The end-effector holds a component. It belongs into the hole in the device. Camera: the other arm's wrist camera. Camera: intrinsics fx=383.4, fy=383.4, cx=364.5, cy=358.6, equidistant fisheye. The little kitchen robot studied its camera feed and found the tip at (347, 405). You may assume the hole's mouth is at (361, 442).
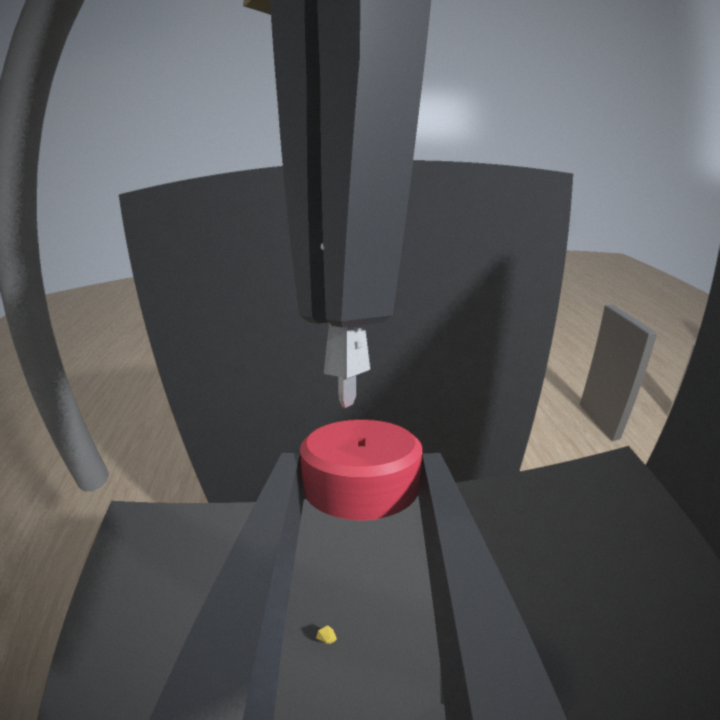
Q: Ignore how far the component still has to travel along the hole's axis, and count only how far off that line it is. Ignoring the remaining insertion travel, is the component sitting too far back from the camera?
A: No.

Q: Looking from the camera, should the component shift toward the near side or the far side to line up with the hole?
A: Far side

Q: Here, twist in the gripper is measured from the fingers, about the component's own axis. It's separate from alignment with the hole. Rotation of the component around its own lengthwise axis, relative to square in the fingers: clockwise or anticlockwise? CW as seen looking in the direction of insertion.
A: Anticlockwise

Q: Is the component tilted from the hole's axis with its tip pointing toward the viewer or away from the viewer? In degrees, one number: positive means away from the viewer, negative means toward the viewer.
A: 0

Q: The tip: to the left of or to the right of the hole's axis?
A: Left

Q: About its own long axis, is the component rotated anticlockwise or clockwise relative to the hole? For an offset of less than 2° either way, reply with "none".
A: Clockwise
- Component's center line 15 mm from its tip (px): (347, 349)
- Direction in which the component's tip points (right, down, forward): [0.00, 0.97, 0.22]
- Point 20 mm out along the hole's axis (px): (361, 376)
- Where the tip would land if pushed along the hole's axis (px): (348, 453)
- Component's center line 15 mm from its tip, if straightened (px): (347, 349)
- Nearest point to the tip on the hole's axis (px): (361, 396)
